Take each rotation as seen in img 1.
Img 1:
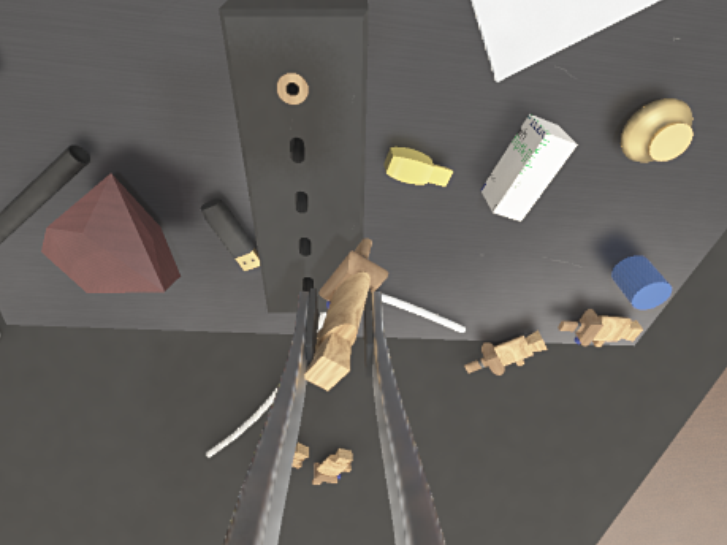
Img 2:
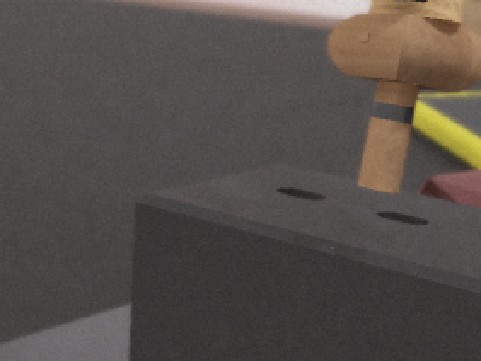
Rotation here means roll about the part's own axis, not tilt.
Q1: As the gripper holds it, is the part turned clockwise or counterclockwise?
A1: clockwise
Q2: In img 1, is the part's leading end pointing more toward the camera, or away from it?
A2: away
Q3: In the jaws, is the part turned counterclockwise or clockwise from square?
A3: clockwise
